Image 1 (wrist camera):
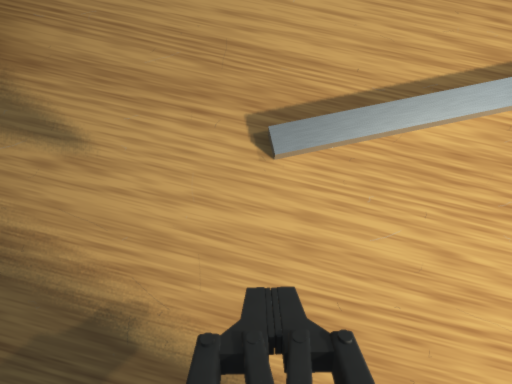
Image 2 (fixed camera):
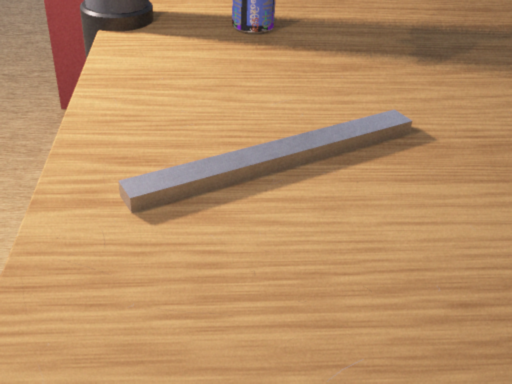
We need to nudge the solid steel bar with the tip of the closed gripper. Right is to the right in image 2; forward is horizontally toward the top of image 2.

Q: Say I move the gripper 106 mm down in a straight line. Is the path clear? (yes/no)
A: no
